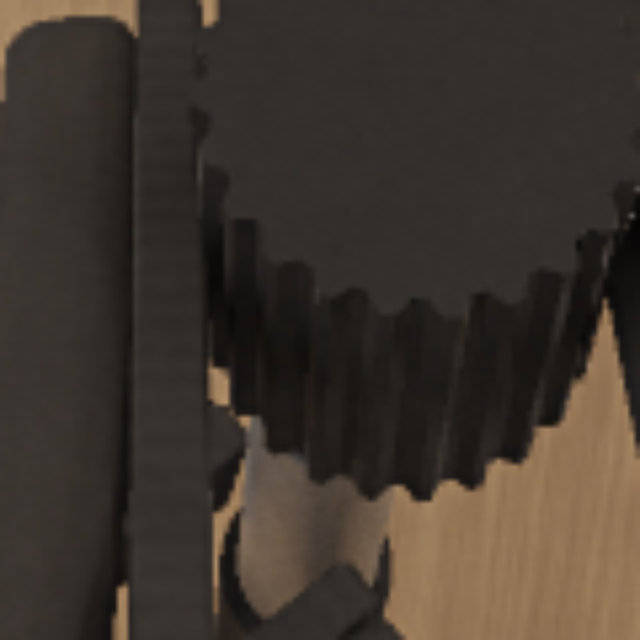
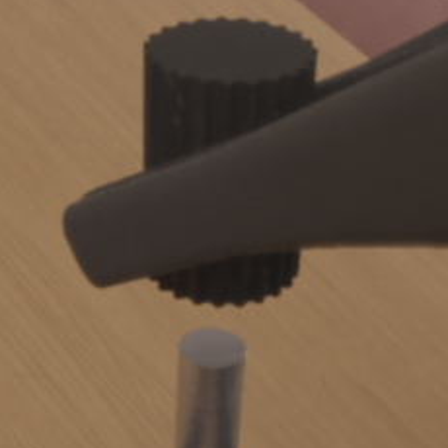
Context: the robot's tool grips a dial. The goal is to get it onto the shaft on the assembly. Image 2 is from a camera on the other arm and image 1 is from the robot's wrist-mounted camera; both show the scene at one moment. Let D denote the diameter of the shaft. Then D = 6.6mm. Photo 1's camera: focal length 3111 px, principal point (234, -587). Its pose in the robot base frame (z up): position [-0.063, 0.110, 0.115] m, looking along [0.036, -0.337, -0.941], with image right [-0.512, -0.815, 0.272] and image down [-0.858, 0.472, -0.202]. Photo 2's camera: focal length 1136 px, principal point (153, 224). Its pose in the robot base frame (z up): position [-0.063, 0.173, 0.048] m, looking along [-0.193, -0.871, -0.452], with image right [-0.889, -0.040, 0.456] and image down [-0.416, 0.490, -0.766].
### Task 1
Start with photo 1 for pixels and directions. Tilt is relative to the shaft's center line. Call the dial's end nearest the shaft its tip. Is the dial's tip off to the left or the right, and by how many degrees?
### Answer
The right, 2°

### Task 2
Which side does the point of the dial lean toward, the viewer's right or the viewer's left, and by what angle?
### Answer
The viewer's right, 2°

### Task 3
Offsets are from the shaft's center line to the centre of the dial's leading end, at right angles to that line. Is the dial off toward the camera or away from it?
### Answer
away

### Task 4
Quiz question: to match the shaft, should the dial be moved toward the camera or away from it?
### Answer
Toward it

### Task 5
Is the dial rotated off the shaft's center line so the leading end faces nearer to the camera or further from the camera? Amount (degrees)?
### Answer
0°
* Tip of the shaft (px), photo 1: (334, 388)
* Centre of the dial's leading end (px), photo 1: (397, 301)
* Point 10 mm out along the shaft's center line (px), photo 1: (347, 308)
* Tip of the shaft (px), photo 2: (212, 347)
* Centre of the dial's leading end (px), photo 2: (220, 263)
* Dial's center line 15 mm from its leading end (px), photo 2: (227, 119)
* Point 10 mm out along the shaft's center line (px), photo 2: (217, 258)
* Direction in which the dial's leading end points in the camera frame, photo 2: [-0.01, 0.86, 0.51]
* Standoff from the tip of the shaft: 8.2 mm
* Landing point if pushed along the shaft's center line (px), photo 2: (216, 334)
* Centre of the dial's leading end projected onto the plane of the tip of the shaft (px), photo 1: (384, 366)
